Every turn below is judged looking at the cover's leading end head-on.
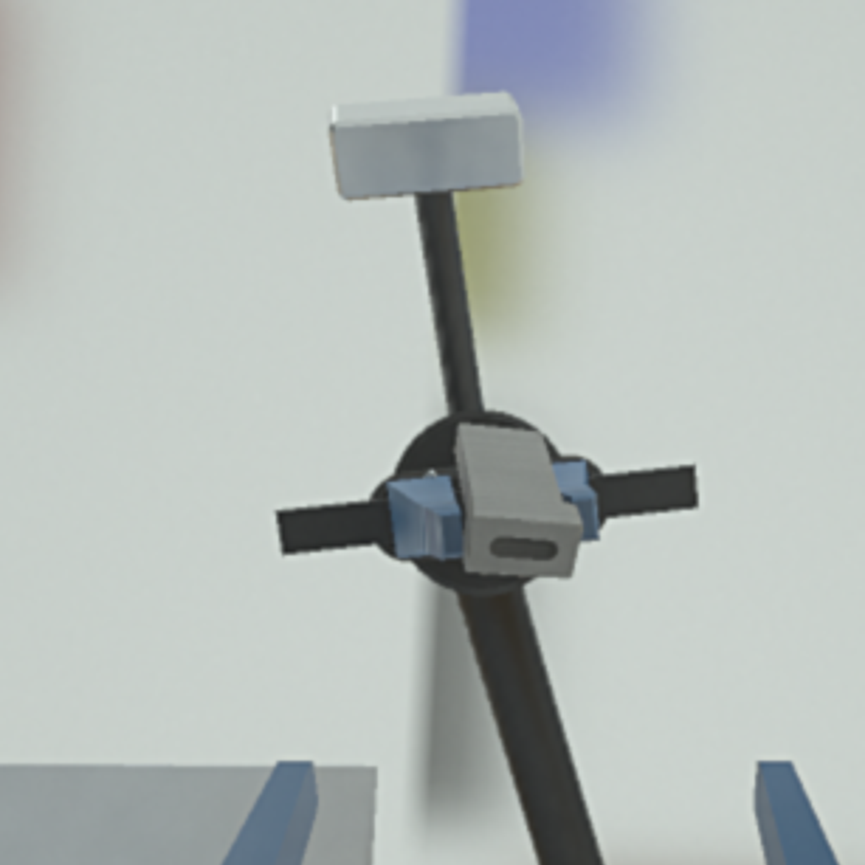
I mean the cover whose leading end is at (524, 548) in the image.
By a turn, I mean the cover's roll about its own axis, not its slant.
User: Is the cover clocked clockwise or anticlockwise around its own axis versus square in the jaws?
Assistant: Clockwise
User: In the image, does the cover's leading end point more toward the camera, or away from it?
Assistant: Toward
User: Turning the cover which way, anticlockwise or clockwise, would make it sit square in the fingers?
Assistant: Anticlockwise
